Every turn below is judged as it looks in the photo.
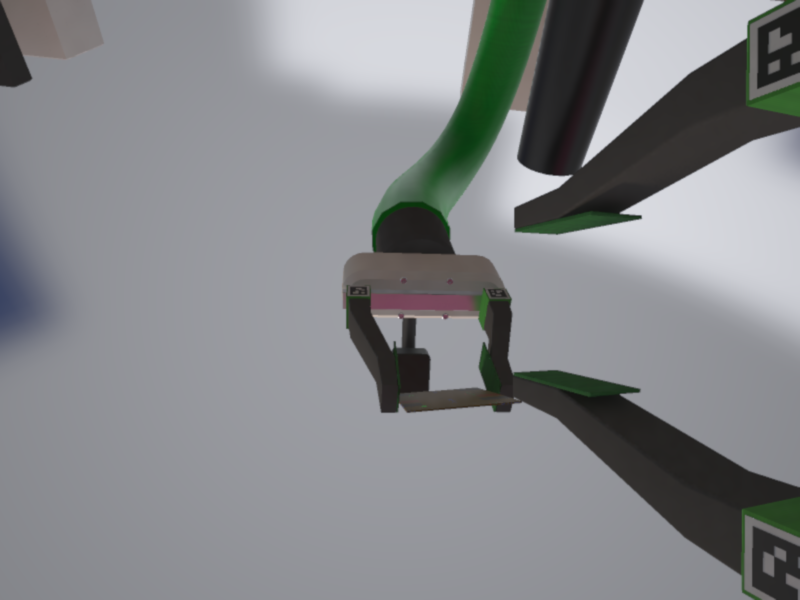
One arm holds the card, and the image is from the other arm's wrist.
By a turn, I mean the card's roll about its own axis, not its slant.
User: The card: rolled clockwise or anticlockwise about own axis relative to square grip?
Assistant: Anticlockwise
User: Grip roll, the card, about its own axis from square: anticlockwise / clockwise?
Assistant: Anticlockwise
